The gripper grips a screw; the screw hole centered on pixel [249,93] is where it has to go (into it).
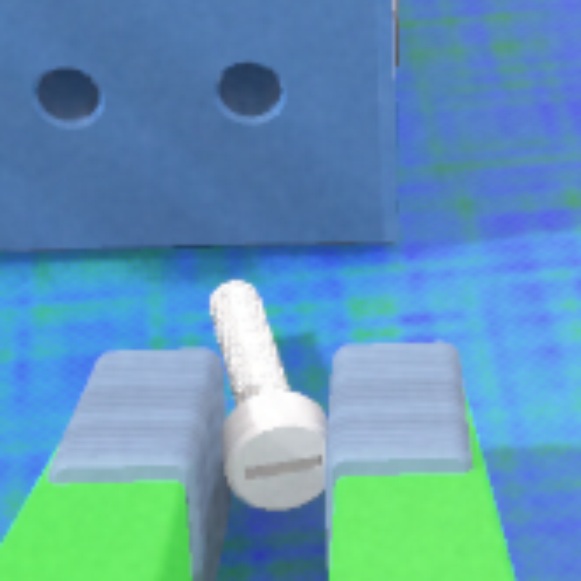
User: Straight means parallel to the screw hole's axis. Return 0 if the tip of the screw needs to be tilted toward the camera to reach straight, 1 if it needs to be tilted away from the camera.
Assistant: 0

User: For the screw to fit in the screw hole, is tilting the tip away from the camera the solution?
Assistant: No

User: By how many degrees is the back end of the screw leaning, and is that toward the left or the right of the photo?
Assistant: 11°, toward the right.

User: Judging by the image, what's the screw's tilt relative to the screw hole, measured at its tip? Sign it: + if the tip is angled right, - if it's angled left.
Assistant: -11°

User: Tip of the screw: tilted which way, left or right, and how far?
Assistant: 11° to the left

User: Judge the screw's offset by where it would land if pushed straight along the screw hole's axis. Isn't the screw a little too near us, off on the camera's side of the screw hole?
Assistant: No

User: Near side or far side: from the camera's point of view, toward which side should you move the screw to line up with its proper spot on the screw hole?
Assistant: Near side

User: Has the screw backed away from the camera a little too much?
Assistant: Yes
